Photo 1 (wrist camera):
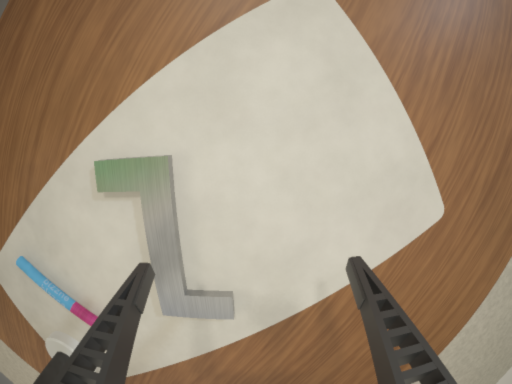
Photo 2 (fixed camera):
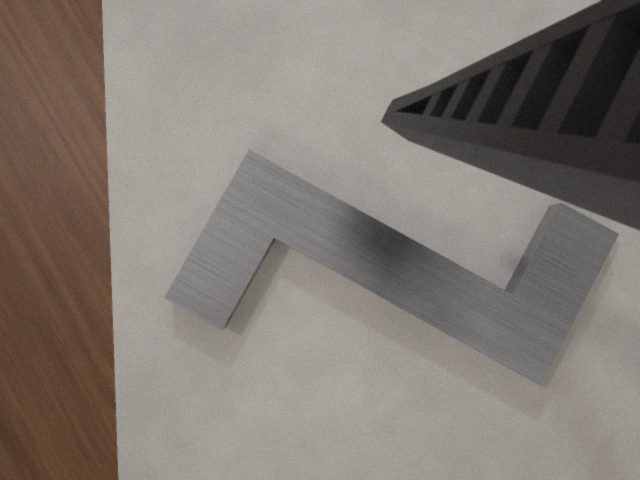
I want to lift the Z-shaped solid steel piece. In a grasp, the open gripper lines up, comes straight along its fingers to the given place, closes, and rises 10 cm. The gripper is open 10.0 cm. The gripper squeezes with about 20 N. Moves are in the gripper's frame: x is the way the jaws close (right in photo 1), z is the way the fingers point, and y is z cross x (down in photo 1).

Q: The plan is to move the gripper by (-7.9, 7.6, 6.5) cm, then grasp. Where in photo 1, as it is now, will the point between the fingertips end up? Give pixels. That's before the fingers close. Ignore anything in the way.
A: (168, 267)

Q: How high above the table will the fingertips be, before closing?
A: 0.7 cm

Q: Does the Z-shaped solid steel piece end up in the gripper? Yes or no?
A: Yes

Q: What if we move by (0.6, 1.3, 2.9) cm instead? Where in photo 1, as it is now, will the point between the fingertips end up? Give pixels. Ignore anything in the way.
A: (259, 247)

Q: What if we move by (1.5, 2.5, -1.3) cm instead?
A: (279, 316)

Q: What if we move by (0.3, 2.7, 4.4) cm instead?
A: (255, 245)

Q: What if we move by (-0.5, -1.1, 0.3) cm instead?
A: (236, 251)

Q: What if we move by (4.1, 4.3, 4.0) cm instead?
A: (309, 262)

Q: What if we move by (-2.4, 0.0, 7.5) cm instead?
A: (217, 189)

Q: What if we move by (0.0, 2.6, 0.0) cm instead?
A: (251, 298)

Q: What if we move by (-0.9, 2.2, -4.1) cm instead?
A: (231, 362)
